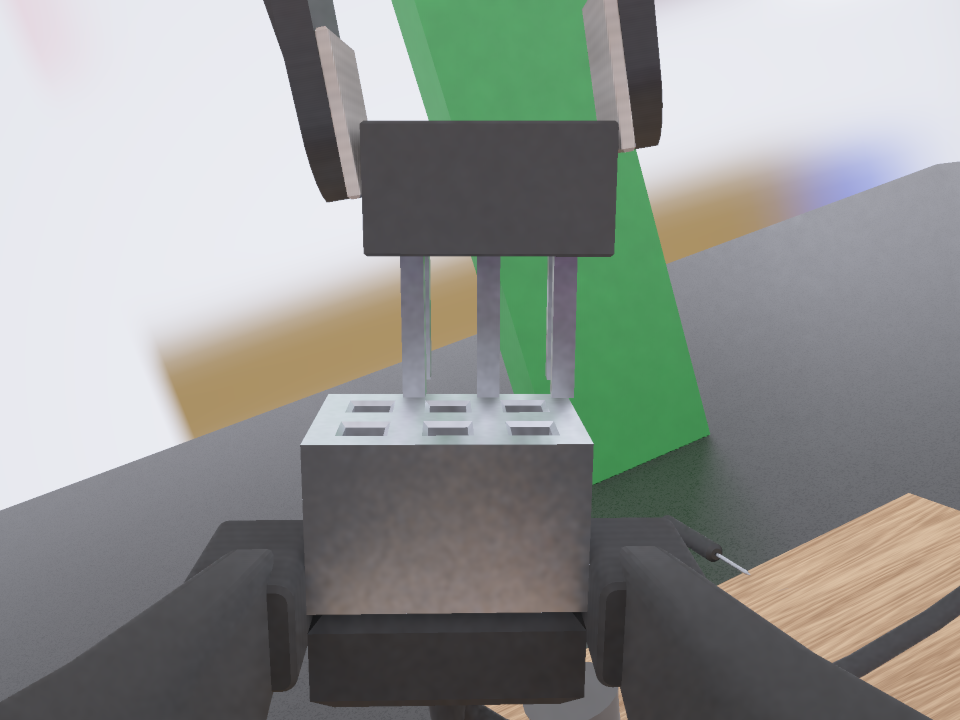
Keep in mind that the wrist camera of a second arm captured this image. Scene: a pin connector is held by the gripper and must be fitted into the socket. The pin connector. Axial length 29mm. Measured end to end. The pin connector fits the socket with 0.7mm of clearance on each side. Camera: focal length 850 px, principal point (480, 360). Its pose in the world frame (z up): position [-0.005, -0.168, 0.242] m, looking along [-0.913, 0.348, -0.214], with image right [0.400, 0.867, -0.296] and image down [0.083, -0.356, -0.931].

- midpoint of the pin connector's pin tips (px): (488, 385)
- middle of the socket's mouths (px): (447, 416)
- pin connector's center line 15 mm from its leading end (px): (488, 253)
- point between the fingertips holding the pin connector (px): (490, 174)
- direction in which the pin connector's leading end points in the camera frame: [0.00, 0.98, 0.22]
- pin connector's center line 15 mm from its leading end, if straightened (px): (489, 252)
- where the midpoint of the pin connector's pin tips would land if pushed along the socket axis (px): (488, 388)

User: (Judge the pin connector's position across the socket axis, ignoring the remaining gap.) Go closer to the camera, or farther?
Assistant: Closer.

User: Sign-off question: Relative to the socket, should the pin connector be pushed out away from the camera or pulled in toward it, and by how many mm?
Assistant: In toward the camera, 12.0 mm

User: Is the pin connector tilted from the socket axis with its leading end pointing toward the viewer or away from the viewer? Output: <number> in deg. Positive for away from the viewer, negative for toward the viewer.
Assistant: +1

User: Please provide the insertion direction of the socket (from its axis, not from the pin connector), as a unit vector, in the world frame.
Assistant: [-0.11, -0.28, -0.95]

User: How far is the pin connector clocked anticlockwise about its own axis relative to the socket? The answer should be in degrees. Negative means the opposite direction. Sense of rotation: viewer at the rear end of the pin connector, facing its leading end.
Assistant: -3

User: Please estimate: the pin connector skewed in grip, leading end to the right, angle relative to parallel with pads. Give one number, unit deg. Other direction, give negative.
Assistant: -10

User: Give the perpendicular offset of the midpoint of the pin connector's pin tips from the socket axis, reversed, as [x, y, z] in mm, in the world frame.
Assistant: [9.3, -8.6, 1.4]

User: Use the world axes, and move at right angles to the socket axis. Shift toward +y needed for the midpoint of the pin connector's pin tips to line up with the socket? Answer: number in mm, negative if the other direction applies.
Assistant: -8.6
